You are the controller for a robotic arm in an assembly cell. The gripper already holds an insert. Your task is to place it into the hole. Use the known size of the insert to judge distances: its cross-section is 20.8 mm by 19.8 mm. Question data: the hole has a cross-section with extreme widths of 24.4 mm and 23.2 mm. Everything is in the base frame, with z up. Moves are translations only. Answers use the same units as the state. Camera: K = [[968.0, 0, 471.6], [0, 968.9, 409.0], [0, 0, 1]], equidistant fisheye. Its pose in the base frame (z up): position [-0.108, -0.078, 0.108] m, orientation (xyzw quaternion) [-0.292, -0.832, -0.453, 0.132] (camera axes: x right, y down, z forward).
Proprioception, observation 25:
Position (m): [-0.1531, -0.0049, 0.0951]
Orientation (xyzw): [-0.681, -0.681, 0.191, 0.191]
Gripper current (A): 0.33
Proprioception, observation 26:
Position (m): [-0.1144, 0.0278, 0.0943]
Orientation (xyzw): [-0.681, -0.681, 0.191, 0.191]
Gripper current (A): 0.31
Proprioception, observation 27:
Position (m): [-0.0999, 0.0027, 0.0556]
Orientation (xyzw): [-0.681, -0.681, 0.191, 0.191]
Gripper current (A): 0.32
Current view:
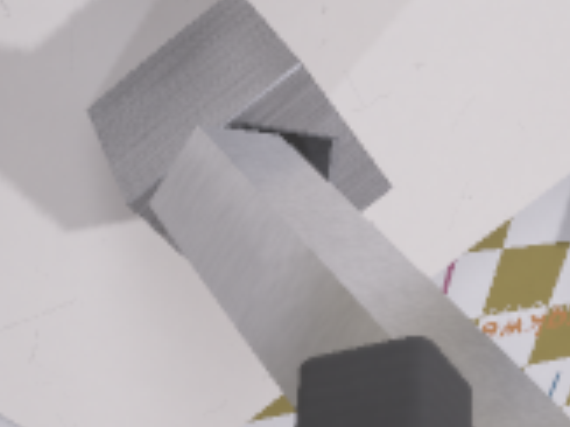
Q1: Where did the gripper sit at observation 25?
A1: [-0.1531, -0.0049, 0.0951]
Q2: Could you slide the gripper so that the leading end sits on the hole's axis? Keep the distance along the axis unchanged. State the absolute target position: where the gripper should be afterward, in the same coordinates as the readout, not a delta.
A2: [-0.1036, 0.0130, 0.0556]
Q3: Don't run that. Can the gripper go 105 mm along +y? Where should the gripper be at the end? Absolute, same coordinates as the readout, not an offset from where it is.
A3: [-0.0999, 0.1077, 0.0556]
